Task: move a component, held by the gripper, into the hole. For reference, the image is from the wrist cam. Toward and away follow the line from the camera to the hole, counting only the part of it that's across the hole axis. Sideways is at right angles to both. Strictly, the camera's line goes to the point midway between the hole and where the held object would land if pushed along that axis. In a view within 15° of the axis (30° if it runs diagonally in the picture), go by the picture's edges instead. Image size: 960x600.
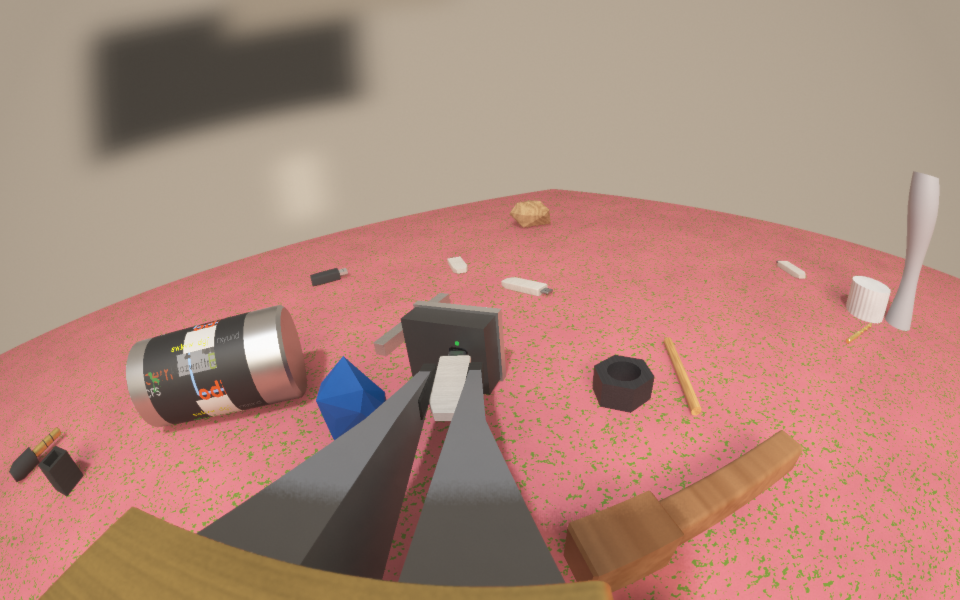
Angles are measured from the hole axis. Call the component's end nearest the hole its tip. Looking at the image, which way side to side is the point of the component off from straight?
Left

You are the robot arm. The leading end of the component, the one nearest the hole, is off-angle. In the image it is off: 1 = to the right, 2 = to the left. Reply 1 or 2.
2

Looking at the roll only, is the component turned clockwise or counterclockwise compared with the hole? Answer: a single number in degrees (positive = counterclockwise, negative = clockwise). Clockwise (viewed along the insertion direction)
-1

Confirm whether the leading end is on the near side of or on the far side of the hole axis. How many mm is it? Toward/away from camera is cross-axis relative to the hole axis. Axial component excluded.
Near side, 0.2 mm

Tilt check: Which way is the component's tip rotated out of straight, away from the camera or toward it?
The tip is rotated 14° away from the camera.

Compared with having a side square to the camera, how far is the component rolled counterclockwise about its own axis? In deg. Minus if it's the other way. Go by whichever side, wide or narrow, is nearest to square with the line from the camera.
15

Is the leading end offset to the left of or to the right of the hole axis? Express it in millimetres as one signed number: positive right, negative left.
0.1

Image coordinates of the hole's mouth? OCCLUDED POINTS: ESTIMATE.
[458, 351]

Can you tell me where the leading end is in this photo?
[457, 353]

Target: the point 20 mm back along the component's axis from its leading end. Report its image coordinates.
[452, 377]

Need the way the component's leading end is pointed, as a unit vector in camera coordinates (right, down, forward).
[0.04, -0.41, 0.91]

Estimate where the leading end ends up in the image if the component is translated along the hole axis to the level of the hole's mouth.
[458, 351]
